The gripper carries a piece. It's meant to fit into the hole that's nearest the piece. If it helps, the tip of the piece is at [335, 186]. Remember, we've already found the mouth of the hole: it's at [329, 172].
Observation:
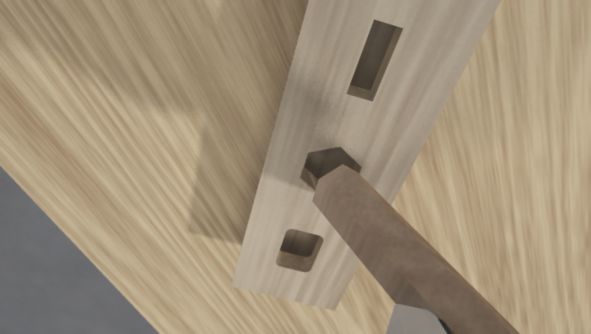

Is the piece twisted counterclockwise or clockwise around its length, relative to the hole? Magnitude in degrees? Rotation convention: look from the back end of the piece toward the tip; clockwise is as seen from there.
3° counterclockwise
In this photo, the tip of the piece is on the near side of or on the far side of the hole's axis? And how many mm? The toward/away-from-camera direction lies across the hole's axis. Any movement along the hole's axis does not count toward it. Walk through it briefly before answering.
Tip at [335, 186], hole at [329, 172]
Gap along the axis ≈ 4.8 mm
Pushed straight in, it lands at [335, 176]
Its miss has a component of 3.8 px to the far side
Scale that way ≈ 2.85 px/mm
Offset = 3.8 / 2.85 = 1.3 mm
Final answer: 1.3 mm to the far side
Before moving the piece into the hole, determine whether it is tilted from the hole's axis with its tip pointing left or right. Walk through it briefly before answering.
Tip at [335, 186]
30 mm back along its center line: [407, 266]
If it were straight, that would be at [336, 269]
The difference has a component of 74.2 px right
At about 4.56 px/mm, that's 74.2 / 4.56 = 16.3 mm
Its back end leans asin(16.3 / 30) = 33° that way, so its tip points left
Final answer: left
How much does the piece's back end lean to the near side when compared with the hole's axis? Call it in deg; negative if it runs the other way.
-10
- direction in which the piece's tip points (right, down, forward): [-0.49, -0.58, 0.66]
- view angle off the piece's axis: 55°
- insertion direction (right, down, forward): [0.07, -0.56, 0.83]
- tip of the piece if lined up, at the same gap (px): [329, 182]
